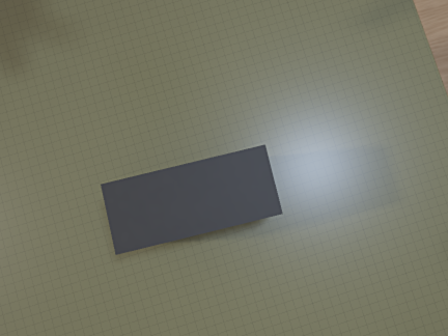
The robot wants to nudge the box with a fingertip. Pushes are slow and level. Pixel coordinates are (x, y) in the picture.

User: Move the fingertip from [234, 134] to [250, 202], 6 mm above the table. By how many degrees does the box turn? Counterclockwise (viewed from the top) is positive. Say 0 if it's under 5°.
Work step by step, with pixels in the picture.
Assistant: In the picture, it goes mostly down.
The center of mass is at [198, 200].
The push's line passes right of the center of mass.
Pushing down, right of the center of mass, turns it clockwise.
Answer: -30
